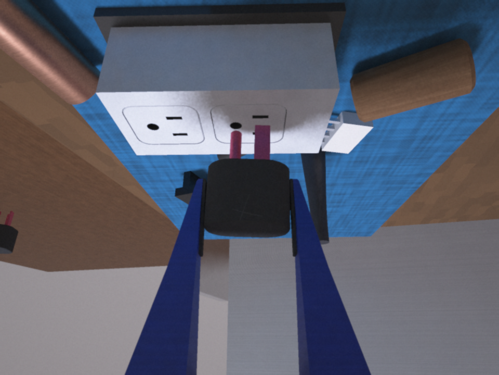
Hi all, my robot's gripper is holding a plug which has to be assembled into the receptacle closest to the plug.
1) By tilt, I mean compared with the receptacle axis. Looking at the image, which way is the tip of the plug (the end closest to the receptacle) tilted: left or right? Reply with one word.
right
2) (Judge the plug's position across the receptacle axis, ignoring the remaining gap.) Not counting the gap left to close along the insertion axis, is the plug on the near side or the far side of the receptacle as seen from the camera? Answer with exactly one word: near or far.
near
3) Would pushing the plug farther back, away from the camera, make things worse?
No
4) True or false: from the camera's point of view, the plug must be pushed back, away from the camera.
True
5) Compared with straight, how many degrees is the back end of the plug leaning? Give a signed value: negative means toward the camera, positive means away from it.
+4°
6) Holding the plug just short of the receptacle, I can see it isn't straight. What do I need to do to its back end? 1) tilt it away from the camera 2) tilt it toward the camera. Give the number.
2
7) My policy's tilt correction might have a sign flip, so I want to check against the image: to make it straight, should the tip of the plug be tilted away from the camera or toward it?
The tip should be tilted away from the camera.
